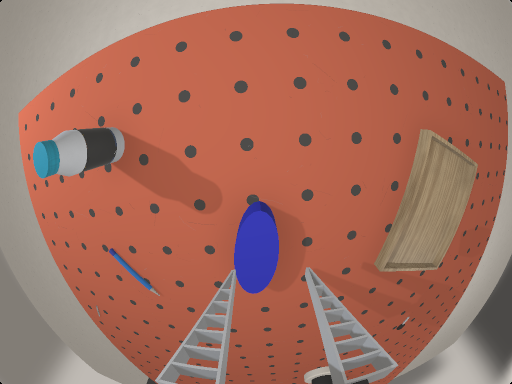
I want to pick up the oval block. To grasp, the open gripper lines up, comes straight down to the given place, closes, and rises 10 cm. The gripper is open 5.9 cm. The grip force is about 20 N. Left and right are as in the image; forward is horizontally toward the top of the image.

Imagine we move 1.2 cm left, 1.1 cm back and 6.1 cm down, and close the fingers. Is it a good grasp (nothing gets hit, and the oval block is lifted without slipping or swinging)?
Yes

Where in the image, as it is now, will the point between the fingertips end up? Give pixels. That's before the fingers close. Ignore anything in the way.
(256, 245)

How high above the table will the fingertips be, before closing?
0.5 cm
